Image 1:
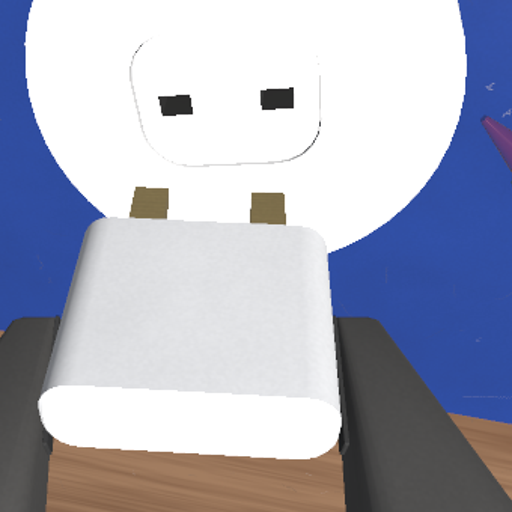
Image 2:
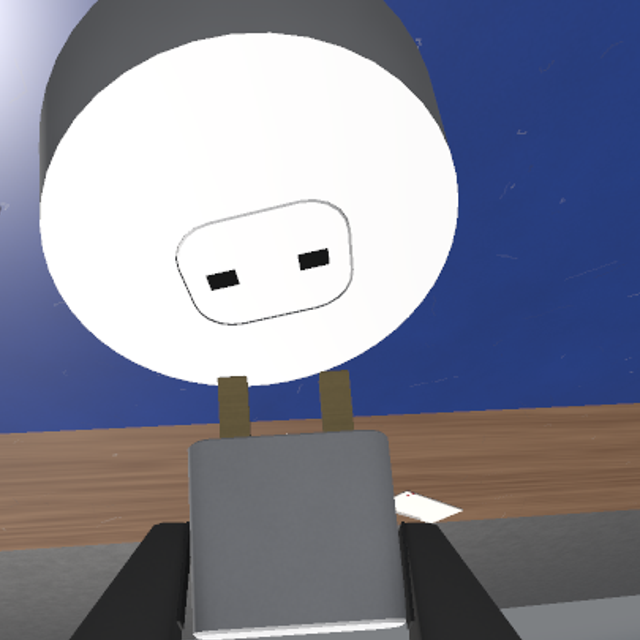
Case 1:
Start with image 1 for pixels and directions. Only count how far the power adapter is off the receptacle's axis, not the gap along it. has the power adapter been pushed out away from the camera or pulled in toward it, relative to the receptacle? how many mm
pushed out away from the camera, 1.3 mm
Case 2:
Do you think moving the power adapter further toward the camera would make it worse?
No
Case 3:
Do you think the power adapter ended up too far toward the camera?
No
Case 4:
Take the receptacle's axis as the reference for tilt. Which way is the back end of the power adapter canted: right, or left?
It's canted right.
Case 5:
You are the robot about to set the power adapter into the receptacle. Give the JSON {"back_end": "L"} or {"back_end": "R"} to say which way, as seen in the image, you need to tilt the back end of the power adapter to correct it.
{"back_end": "L"}
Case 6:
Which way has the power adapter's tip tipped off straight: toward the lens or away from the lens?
Away from the lens, by 5°.
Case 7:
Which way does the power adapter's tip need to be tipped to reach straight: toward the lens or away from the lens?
Toward the lens, by 5°.
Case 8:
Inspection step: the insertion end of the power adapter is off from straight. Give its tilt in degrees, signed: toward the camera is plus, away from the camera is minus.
-5°
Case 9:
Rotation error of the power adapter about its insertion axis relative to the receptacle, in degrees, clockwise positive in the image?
+9
